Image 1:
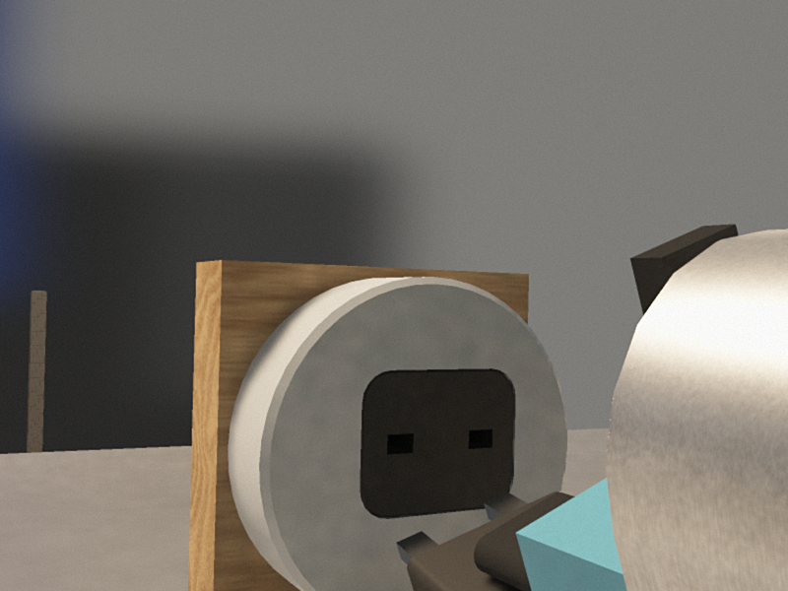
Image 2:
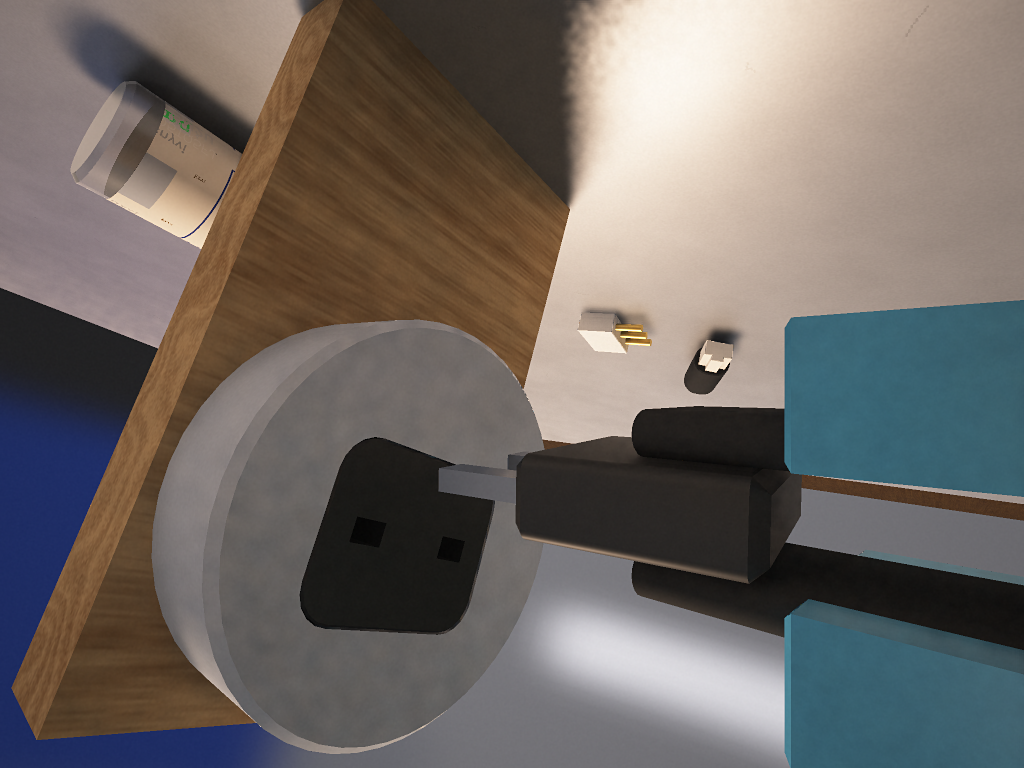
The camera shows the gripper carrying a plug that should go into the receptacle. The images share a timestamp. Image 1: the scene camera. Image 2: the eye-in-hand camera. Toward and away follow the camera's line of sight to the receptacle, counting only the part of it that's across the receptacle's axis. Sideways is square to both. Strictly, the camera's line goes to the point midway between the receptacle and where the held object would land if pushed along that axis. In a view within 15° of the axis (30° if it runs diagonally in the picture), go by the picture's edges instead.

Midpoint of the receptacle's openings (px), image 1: (441, 441)
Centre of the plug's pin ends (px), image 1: (454, 524)
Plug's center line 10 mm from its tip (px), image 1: (473, 538)
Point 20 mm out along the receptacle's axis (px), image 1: (489, 455)
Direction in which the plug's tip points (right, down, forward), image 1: [-0.35, -0.06, 0.94]
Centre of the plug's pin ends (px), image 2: (484, 468)
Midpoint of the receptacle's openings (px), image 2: (412, 541)
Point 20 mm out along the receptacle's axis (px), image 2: (487, 565)
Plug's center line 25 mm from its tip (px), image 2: (604, 484)
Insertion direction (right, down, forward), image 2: [-0.75, -0.03, 0.66]
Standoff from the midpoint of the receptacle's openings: 10.9 mm
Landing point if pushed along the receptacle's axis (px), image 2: (445, 462)
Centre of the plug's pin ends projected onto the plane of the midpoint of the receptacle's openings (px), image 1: (429, 513)
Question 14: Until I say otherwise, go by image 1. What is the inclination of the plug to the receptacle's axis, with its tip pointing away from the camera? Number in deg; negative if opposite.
6
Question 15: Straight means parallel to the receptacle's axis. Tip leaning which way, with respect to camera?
Away from the camera.
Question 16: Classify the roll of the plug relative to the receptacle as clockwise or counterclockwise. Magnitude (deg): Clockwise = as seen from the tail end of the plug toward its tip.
20° counterclockwise
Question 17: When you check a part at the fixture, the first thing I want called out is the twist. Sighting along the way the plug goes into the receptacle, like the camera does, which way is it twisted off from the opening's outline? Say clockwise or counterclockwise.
counterclockwise
